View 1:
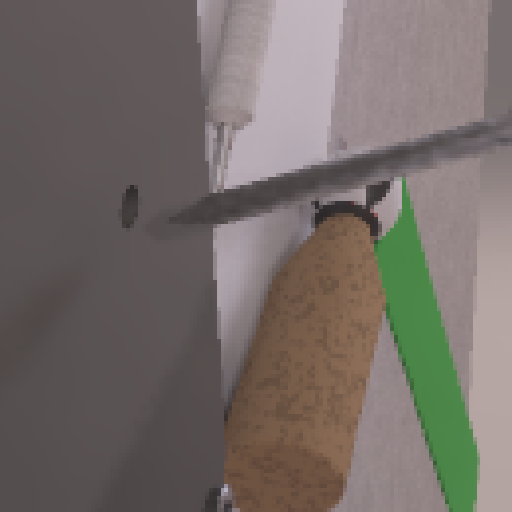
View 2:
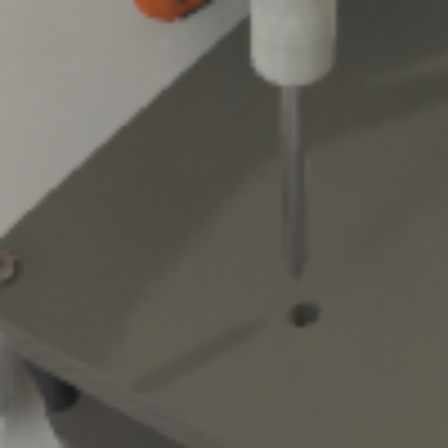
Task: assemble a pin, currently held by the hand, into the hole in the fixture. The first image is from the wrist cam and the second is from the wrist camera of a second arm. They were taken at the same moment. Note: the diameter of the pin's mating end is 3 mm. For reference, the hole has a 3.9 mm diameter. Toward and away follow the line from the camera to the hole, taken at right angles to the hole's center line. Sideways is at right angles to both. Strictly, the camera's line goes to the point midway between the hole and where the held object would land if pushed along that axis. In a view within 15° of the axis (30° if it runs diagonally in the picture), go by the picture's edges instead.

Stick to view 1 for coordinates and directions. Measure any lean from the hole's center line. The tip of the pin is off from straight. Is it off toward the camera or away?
away
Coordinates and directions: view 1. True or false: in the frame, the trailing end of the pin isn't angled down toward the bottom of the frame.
True
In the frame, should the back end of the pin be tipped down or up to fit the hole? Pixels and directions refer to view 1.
down
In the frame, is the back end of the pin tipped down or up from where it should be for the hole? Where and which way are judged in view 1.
up
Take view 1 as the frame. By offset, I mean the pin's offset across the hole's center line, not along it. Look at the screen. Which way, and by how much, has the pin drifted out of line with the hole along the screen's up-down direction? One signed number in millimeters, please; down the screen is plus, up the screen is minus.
+1.4 mm
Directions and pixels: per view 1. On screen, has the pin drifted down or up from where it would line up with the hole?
Down
